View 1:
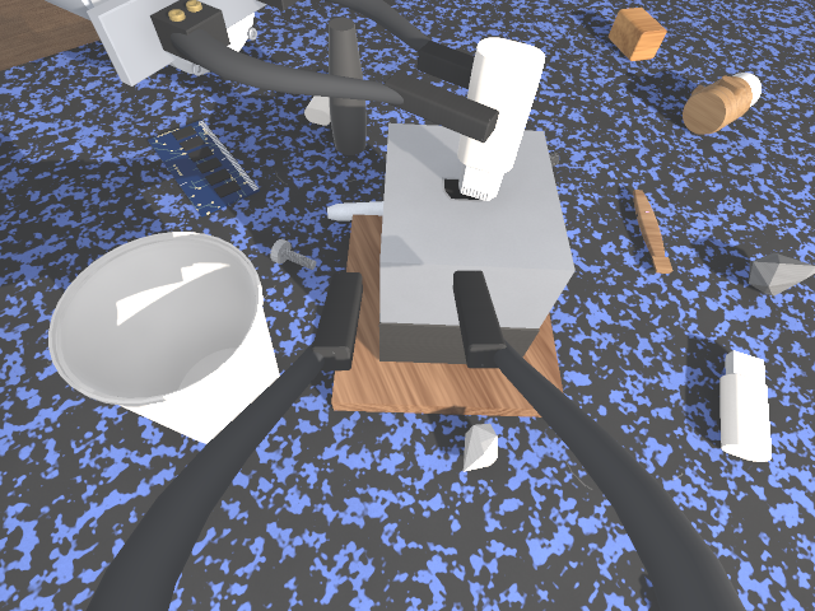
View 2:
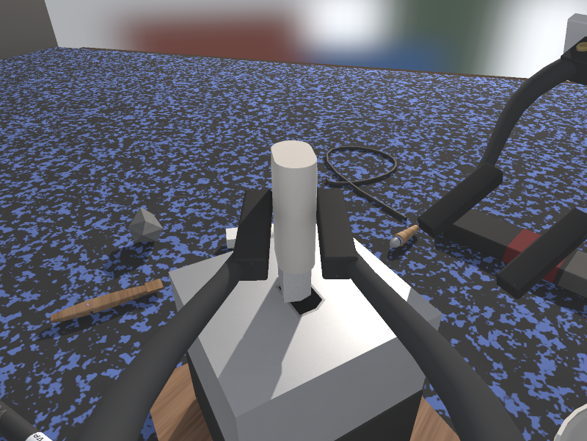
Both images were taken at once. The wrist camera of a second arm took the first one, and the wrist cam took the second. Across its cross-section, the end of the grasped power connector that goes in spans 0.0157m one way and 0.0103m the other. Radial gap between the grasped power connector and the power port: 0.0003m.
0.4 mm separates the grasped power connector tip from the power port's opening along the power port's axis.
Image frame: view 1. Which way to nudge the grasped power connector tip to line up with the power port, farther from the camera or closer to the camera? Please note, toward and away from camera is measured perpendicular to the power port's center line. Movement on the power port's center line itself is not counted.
closer
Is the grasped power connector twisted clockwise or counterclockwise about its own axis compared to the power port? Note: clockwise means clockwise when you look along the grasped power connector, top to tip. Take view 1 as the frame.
clockwise
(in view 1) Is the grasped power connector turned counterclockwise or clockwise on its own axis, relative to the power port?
clockwise
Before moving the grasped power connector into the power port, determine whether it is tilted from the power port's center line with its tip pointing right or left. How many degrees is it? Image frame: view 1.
0 degrees
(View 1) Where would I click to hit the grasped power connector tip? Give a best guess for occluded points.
(477, 189)
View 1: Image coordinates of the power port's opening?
(465, 189)
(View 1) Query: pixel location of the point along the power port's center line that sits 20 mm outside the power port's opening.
(473, 148)
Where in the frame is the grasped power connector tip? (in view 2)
(294, 286)
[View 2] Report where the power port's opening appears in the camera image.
(301, 295)
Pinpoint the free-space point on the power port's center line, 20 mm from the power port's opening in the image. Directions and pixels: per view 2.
(301, 252)
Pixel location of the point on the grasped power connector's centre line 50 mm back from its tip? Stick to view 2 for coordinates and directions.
(293, 165)
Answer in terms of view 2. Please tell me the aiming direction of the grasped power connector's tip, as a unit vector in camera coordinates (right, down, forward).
[0.01, 0.84, 0.55]
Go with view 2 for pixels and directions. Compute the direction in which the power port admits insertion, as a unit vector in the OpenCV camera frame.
[0.01, 0.84, 0.55]
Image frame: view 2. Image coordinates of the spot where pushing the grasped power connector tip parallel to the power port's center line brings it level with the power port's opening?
(294, 287)
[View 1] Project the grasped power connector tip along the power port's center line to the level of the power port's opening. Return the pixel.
(477, 189)
